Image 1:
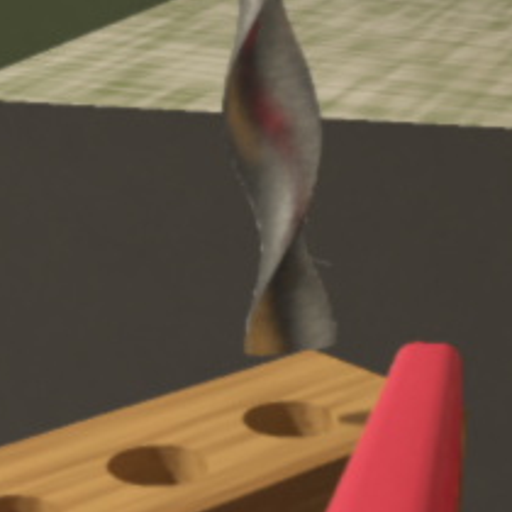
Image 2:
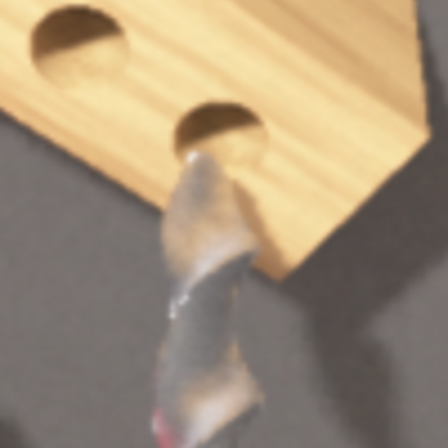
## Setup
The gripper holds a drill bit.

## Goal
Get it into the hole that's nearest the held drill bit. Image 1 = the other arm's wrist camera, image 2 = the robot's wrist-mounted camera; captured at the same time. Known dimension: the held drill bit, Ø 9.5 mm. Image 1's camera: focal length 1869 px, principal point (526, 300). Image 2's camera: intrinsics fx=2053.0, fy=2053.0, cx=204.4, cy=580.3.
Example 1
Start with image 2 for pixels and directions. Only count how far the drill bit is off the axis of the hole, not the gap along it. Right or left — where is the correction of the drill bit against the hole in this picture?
Right

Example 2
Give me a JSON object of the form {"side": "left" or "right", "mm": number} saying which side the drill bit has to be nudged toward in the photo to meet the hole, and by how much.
{"side": "right", "mm": 1}

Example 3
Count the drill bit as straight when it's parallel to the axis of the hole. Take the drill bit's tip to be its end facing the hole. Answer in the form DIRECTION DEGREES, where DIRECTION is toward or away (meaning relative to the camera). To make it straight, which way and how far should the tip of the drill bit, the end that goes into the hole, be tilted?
toward 6.6

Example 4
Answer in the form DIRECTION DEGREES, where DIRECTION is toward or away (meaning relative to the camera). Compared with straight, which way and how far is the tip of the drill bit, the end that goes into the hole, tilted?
away 6.6

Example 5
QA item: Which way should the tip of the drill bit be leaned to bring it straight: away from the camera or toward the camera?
The tip should be leaned 6.6° toward the camera.
